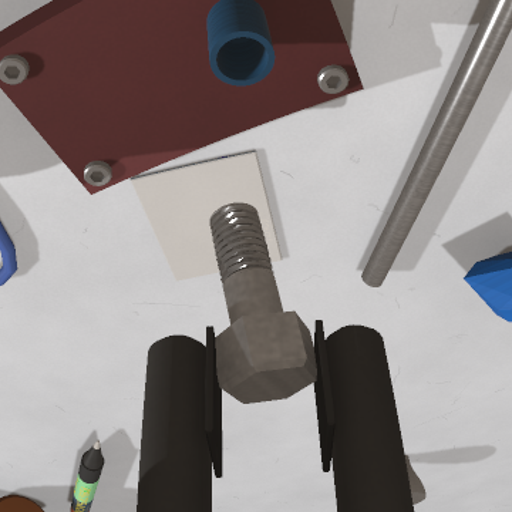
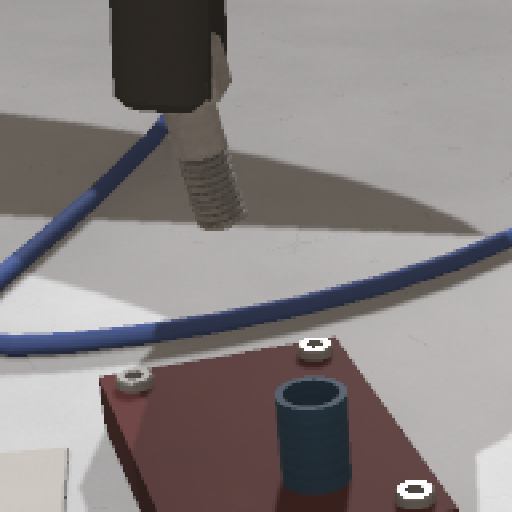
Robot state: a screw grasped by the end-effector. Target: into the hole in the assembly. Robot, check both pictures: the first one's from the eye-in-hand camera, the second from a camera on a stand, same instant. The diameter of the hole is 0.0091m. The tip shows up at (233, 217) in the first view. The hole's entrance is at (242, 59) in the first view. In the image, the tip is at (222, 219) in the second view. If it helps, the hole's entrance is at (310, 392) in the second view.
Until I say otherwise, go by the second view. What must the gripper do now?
Tilt the screw's rear end 10° right and 5° away from the camera, pivoting on its tip. Move the screw 11.3 mm right and 5.5 mm toward the camera. Then push it straight in.
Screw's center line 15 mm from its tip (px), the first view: (252, 298)
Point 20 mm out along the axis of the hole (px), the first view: (251, 121)
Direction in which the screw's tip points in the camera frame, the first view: [-0.19, -0.91, 0.37]
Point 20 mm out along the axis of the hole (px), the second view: (302, 280)
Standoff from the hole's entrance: 28.6 mm
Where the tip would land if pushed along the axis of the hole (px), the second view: (237, 382)
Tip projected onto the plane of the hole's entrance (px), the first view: (223, 115)
